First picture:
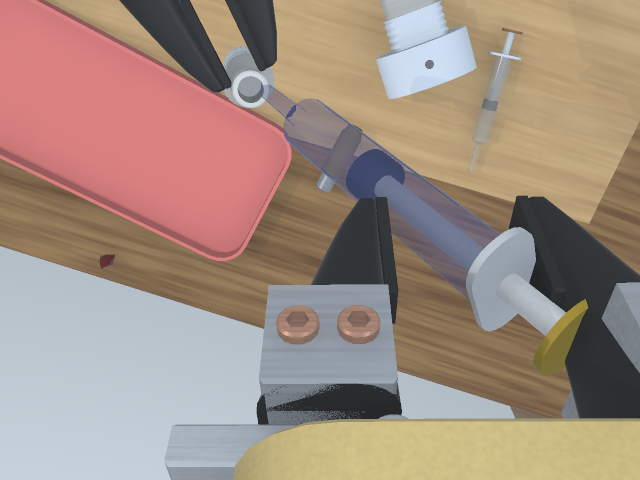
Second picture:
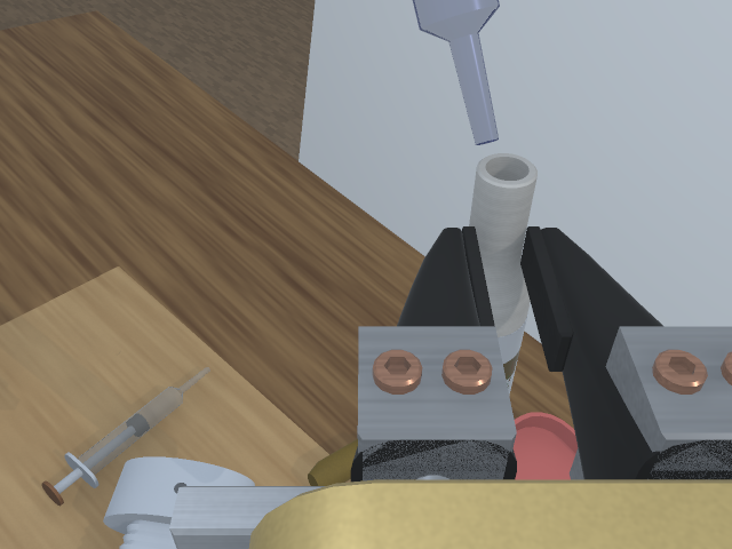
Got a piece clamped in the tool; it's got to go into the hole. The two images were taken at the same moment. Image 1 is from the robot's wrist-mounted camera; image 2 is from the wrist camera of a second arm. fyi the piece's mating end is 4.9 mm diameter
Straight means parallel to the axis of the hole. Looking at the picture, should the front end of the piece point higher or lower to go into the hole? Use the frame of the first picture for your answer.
lower
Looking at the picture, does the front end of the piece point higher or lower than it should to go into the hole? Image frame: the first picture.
higher
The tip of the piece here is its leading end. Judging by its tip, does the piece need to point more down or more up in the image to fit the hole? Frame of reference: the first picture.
down
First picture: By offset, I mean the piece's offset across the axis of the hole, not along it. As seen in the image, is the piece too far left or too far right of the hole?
Too far right
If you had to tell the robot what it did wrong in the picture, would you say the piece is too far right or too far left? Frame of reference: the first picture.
I'd say it's too far right.
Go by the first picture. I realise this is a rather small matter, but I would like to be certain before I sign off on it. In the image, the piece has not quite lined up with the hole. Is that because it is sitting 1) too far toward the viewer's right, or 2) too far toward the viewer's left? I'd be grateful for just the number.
1
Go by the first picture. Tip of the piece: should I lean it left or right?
Right.
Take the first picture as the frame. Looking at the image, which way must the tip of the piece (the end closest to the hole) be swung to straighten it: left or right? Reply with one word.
right
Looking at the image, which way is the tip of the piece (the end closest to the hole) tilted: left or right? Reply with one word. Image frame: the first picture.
left
